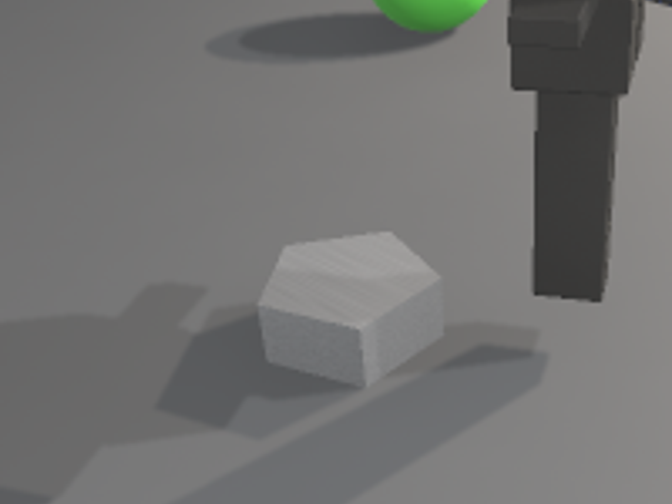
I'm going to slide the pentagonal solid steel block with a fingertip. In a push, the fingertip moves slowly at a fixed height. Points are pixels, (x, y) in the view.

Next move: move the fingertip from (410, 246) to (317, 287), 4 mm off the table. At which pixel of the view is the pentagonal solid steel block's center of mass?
(350, 304)

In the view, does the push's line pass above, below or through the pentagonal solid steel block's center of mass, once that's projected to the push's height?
Above it

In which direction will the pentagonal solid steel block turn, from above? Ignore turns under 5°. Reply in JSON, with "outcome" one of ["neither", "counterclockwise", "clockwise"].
{"outcome": "counterclockwise"}
